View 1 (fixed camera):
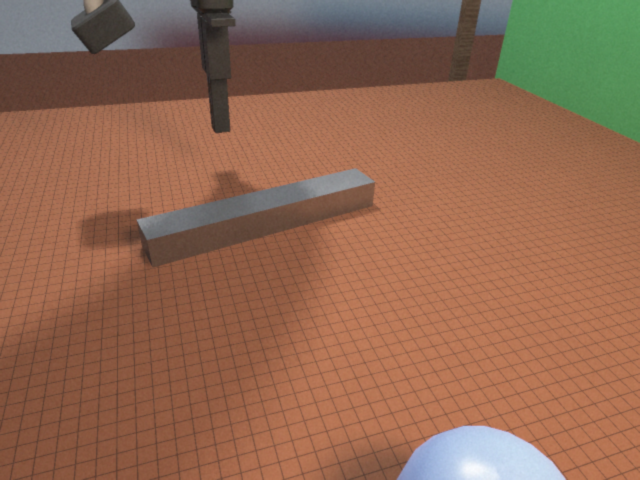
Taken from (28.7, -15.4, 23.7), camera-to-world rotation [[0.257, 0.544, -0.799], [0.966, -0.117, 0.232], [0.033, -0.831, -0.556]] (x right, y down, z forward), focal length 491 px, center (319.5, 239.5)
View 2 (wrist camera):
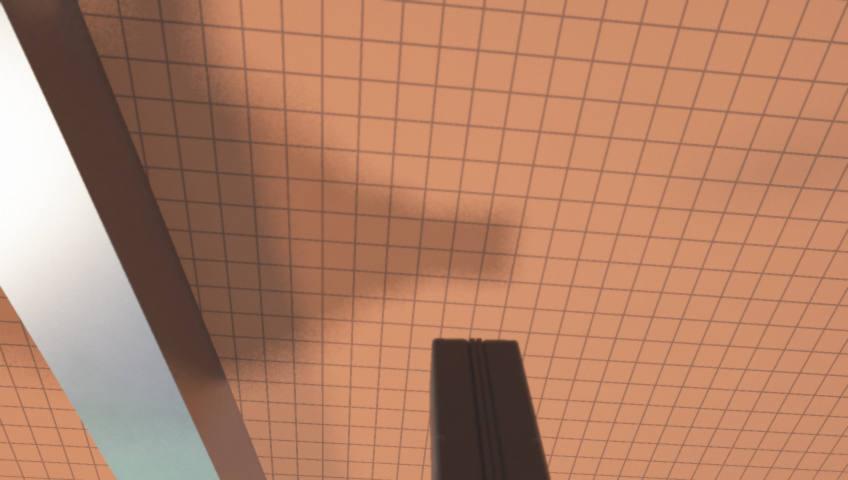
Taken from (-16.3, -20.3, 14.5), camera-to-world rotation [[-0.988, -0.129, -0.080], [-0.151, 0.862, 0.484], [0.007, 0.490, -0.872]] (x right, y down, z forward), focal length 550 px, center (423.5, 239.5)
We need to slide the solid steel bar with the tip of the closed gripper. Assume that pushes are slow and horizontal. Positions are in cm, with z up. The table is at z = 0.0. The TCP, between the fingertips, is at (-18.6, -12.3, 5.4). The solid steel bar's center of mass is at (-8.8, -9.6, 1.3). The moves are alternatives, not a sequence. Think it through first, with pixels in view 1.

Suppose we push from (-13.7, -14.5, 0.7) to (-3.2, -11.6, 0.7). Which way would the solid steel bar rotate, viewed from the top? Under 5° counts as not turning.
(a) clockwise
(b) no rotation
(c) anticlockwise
Center of mass: (265, 212)
Path: (207, 197) to (254, 256)
Looking along the push, its line passes 3.3 cm right of the center of mass.
Pushing on the right turns it counterclockwise.
Answer: c

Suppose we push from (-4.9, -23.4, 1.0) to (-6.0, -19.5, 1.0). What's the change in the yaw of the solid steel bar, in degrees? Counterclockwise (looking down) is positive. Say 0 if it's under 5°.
Center of mass: (265, 212)
Path: (96, 259) to (150, 245)
The line of the push goes through the center of mass.
That leaves almost no lever to turn it.
Answer: 0

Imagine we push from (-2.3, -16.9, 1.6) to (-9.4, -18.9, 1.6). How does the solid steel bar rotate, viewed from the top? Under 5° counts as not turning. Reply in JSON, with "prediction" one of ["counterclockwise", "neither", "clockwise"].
Center of mass: (265, 212)
Path: (184, 262) to (157, 216)
Looking along the push, its line passes 8.7 cm left of the center of mass.
Pushing on the left turns it clockwise.
Answer: {"prediction": "clockwise"}

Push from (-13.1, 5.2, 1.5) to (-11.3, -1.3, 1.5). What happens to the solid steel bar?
Center of mass: (265, 212)
Path: (401, 174) to (347, 188)
Looking along the push, its line passes 0.2 cm right of the center of mass.
That leaves almost no lever to turn it.
Answer: It slides along with almost no turn.

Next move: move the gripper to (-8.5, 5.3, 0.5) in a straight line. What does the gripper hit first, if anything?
Path of the gripper's tip: (221, 129) to (419, 205)
Height above the table: 5.4 cm to 0.5 cm
After 11.8 cm, a finger hits the solid steel bar at (339, 172).
Answer: The solid steel bar
